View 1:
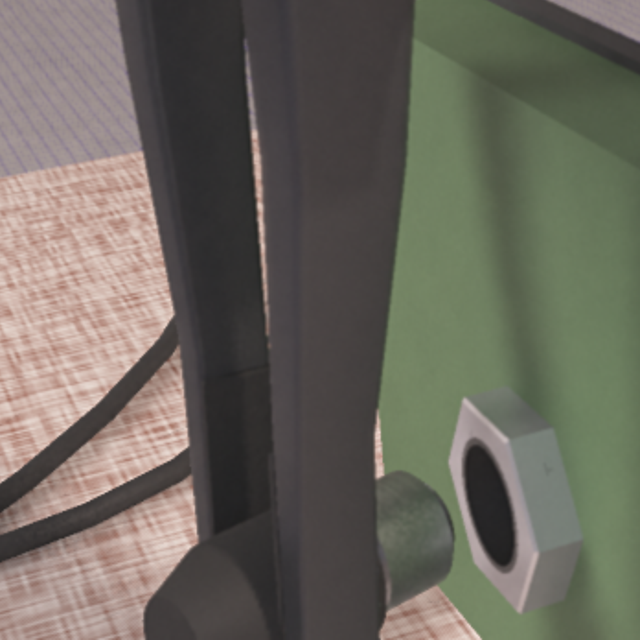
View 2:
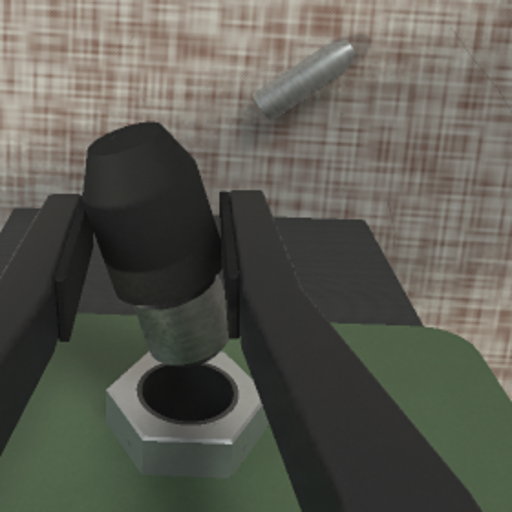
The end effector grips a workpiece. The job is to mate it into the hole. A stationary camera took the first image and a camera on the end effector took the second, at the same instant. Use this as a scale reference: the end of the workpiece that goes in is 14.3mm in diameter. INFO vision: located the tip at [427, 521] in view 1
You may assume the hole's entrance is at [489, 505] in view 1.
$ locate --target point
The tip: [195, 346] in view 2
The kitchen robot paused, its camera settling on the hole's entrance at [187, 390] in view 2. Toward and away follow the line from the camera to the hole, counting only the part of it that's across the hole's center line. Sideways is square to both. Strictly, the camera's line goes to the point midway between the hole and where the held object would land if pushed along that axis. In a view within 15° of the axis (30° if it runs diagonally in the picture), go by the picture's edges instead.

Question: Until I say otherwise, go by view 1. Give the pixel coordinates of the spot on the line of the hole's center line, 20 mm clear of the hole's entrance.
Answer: [336, 550]
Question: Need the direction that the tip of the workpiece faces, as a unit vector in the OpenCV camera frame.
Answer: [0.71, -0.17, 0.68]
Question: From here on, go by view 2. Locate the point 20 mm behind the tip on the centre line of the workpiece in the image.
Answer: [158, 237]
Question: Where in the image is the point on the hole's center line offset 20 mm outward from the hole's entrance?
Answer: [192, 278]
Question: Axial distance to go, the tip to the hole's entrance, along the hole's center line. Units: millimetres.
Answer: 7.9 mm
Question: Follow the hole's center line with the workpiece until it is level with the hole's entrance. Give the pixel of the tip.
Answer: [193, 389]
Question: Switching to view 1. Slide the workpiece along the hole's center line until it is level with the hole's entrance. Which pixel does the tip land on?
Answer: [486, 503]
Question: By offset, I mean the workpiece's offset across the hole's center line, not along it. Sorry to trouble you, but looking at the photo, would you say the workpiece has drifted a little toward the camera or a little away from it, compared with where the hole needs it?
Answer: away
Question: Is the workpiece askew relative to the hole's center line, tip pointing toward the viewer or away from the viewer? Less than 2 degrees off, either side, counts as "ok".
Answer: Away
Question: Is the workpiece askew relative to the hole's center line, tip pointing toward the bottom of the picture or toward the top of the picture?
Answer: Up
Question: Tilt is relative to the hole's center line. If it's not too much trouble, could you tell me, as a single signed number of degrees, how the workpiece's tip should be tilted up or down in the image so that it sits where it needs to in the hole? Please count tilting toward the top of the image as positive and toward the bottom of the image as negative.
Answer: -8.3°
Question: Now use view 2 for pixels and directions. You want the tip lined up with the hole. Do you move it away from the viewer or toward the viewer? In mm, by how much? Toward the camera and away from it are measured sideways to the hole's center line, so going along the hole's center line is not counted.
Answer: 0.3 mm toward
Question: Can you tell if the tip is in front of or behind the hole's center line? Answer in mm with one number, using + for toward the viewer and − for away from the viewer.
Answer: -0.3
